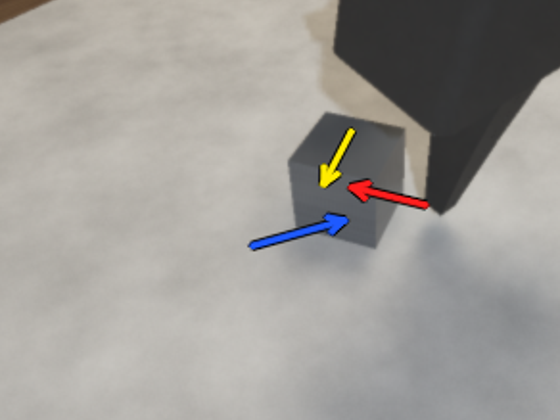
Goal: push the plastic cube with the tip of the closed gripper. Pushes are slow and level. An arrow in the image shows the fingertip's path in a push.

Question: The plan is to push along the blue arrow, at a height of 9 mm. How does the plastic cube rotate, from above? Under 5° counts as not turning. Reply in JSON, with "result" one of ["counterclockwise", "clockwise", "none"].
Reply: {"result": "counterclockwise"}
